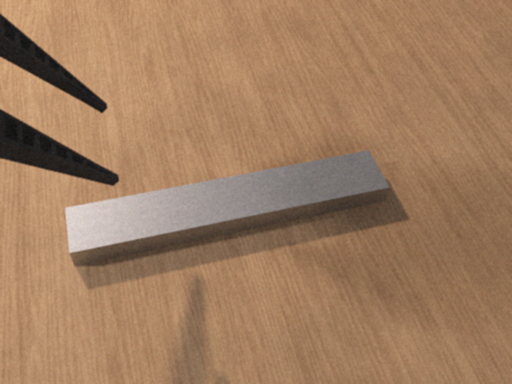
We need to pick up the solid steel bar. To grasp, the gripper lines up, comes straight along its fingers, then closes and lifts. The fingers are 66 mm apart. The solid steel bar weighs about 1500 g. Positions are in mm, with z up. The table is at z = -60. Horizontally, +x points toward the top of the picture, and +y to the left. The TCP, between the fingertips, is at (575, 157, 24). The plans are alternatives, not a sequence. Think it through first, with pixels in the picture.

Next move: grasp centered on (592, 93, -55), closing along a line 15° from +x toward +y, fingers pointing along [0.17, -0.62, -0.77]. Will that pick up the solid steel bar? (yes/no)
Open fingertips: (199, 168) and (216, 228)
Their height above the table: 5 mm
Way in: a finger hits the solid steel bar at (197, 223).
Answer: no

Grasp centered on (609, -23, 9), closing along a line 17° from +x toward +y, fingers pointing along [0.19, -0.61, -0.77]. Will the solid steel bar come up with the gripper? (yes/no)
Open fingertips: (342, 101) and (377, 160)
Their height above the table: 69 mm
Way in: clear.
Between the pads: nothing. They close 76 mm to the side of it.
Answer: no

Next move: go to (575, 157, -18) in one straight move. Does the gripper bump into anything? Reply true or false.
Path of the gripper's tip: (109, 142) to (118, 181)
Height above the table: 84 mm to 42 mm
Nothing is in the way.
Answer: false
